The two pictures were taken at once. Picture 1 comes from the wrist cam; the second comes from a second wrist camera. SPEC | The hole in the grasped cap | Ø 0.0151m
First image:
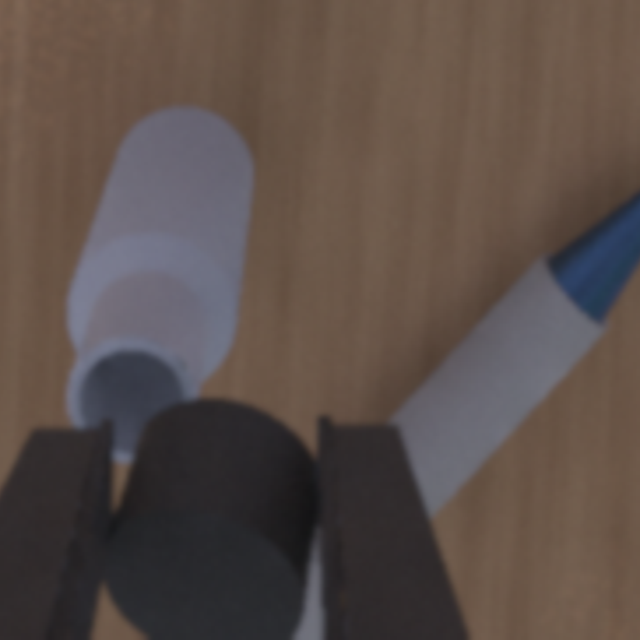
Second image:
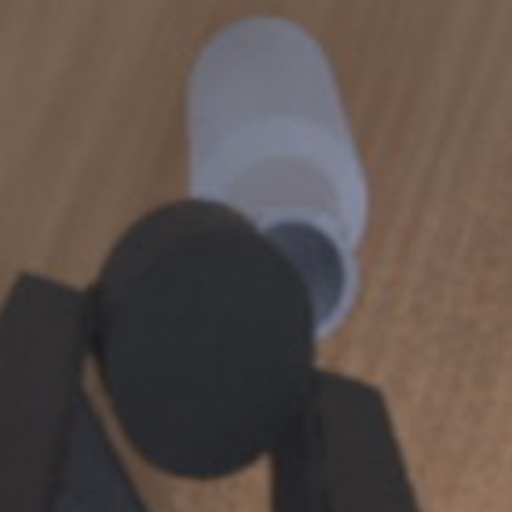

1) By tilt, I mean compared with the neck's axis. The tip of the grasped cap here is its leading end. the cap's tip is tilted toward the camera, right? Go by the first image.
yes
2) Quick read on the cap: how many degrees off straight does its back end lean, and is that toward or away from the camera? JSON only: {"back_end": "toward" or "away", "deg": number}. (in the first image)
{"back_end": "away", "deg": 15.8}
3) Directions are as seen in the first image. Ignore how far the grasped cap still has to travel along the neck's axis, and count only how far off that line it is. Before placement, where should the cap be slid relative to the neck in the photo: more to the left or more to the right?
It should be slid more to the left.
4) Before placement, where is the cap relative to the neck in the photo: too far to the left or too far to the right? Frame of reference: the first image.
It's too far to the right.
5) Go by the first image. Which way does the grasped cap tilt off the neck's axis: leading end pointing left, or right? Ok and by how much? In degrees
Right, 5.4°
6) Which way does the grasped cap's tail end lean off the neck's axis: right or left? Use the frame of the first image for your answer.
Left
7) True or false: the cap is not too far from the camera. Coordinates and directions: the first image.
True
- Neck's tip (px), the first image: (131, 401)
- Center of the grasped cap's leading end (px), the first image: (228, 469)
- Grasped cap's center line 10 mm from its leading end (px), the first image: (204, 576)
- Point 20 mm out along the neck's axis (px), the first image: (95, 556)
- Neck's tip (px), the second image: (290, 278)
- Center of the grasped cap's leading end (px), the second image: (186, 308)
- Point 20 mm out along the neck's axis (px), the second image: (310, 406)
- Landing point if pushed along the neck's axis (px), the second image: (186, 252)
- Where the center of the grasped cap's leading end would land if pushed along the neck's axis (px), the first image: (236, 398)
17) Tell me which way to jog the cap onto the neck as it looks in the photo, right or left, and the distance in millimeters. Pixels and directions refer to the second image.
Right, 10 millimeters
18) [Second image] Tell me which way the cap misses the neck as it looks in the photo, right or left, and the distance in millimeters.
Left, 10 millimeters
